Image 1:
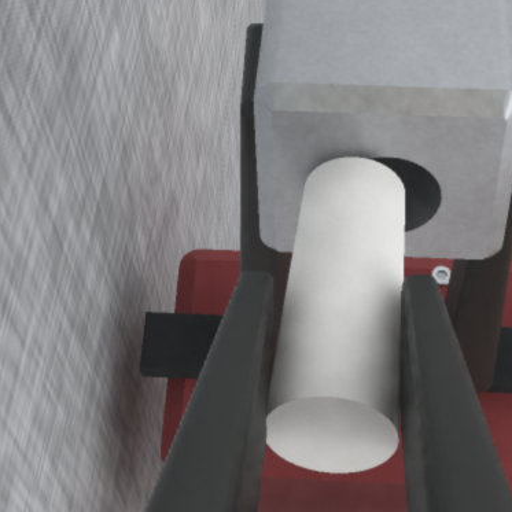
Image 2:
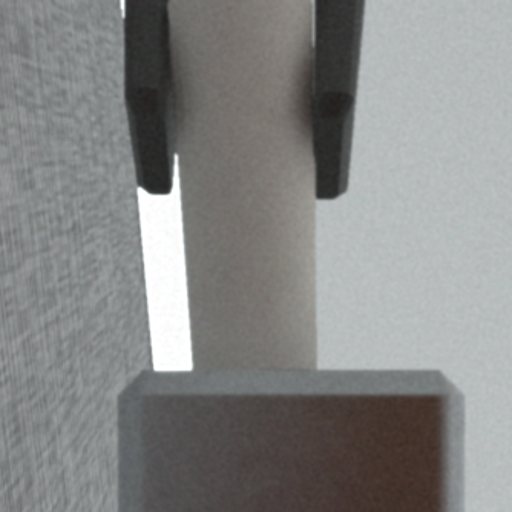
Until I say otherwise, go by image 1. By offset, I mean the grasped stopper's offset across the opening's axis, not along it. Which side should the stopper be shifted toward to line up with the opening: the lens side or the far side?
the far side
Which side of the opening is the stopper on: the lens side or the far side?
the lens side
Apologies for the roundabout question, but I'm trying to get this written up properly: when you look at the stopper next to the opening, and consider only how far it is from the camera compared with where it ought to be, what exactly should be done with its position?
Move it farther from the camera
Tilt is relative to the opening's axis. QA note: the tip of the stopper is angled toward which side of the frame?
Right
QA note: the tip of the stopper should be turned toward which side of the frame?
Left
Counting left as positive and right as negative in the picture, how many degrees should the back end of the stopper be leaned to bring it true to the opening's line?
-2°
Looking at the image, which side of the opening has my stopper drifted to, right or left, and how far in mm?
Left, 3.9 mm
